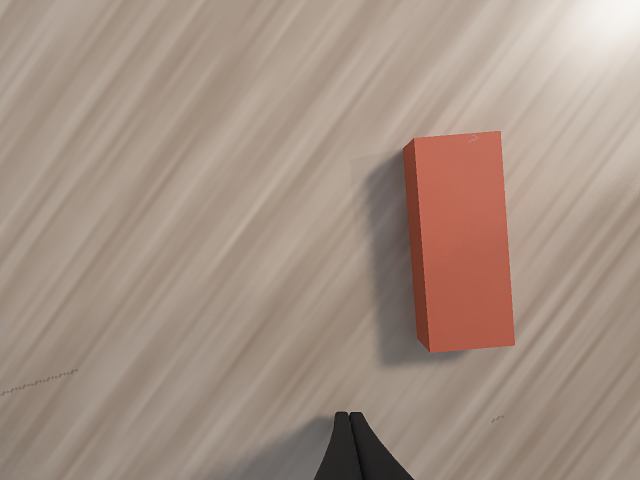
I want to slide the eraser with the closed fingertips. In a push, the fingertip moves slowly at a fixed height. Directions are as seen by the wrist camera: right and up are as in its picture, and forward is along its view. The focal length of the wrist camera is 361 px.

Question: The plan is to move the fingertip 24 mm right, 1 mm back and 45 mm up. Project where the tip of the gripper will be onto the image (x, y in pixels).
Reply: [432, 281]

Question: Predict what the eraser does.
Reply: It slides, and turns counterclockwise by about 15° (seen from above).
